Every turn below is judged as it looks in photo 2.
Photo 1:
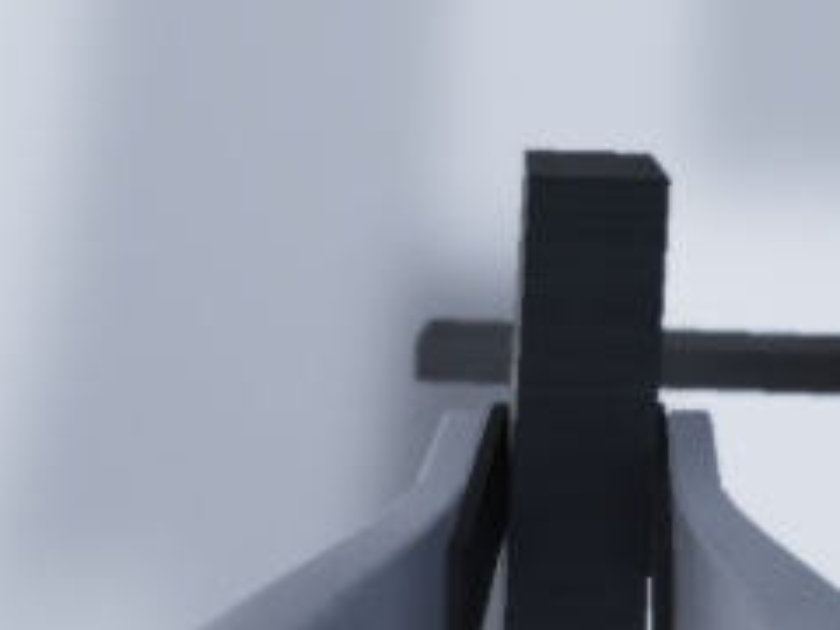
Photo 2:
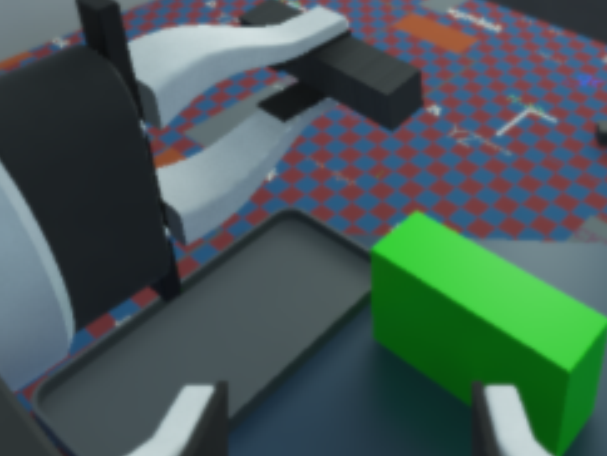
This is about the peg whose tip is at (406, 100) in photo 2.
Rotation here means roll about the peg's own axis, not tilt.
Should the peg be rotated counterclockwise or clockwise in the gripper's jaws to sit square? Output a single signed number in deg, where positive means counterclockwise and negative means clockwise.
-8
